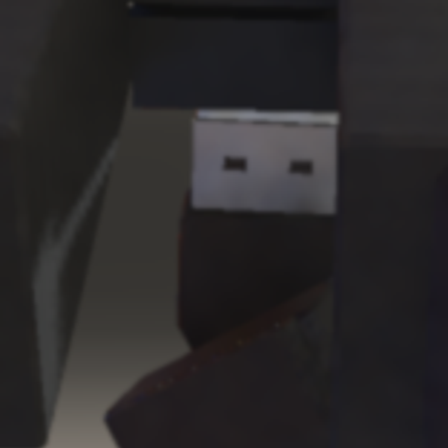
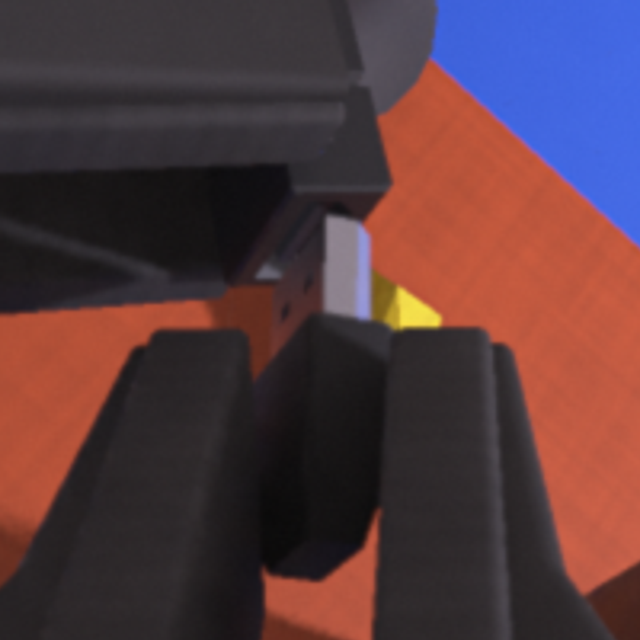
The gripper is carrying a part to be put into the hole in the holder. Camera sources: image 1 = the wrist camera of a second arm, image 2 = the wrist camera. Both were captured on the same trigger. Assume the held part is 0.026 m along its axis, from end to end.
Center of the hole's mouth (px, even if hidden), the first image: (238, 84)
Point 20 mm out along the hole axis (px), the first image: (240, 254)
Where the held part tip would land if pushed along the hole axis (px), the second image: (317, 224)
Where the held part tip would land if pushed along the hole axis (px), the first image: (271, 86)
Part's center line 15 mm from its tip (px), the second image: (318, 422)
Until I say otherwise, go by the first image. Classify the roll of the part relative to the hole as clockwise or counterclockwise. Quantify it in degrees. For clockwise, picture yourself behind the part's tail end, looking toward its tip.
0°
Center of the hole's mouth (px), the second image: (307, 241)
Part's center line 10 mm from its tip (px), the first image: (267, 212)
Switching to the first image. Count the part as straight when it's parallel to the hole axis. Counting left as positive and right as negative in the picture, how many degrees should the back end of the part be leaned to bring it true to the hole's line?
-2°
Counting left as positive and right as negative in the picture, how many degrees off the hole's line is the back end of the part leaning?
2°
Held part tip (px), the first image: (271, 112)
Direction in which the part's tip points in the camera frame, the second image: [0.00, -0.89, 0.46]
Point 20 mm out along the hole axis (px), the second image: (356, 460)
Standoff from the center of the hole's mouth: 2.9 mm
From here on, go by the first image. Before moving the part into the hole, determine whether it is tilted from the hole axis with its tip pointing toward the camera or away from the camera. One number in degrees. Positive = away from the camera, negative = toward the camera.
14
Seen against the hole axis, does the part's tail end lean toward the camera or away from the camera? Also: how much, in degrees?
14° toward
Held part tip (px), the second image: (324, 255)
